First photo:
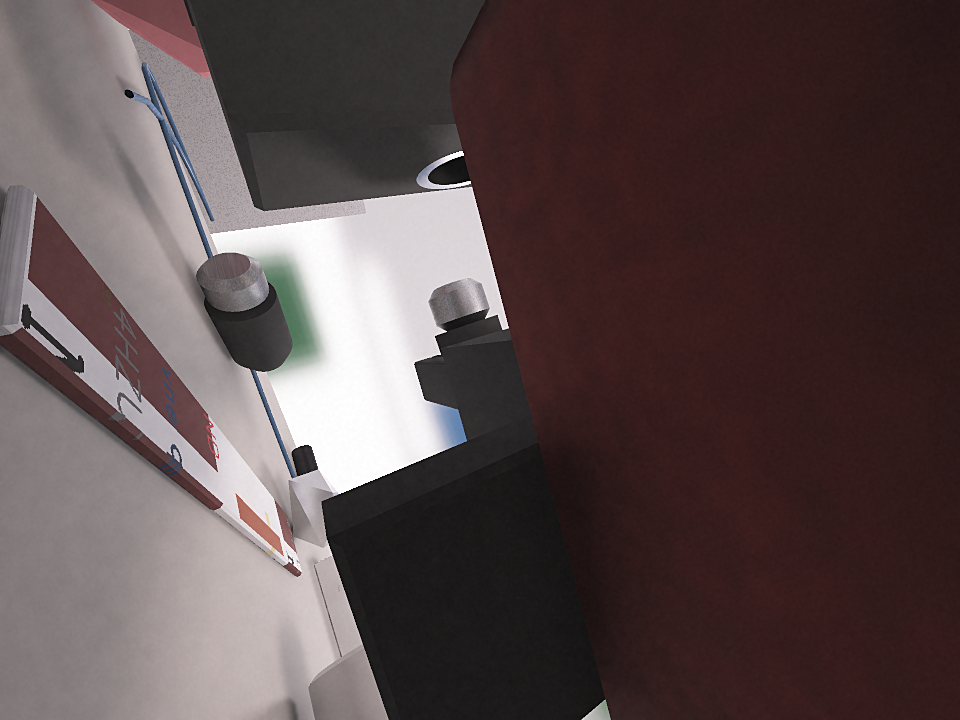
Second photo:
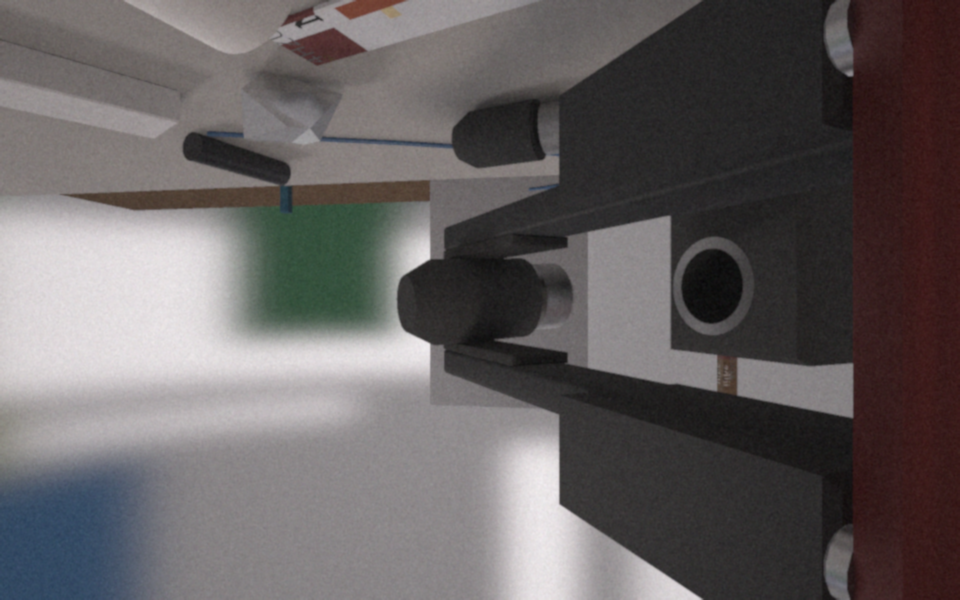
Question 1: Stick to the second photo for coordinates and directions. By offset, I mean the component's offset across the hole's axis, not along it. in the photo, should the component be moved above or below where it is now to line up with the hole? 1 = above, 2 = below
1
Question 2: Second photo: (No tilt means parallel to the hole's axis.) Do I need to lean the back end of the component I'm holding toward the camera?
No.
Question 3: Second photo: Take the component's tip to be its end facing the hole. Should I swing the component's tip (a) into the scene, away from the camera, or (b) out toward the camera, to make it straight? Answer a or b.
b
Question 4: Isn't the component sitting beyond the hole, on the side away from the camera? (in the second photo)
Yes
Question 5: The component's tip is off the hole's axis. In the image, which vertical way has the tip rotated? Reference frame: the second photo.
Up
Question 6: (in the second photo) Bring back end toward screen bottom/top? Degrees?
Toward screen top, 3°
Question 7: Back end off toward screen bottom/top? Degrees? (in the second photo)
Toward screen bottom, 3°
